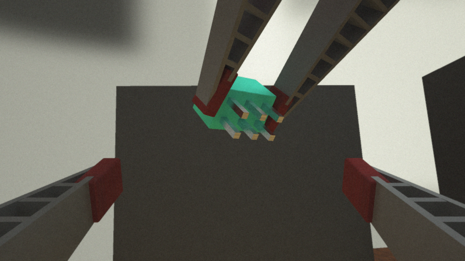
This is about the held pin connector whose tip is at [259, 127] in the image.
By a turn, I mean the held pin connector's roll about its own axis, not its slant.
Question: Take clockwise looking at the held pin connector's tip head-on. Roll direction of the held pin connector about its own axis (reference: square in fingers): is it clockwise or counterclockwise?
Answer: counterclockwise

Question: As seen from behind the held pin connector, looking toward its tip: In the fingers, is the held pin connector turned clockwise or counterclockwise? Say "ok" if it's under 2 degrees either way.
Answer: clockwise

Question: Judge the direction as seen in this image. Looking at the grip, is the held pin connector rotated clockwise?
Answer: no

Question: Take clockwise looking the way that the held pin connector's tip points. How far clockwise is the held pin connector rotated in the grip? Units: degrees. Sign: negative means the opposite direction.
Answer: 11
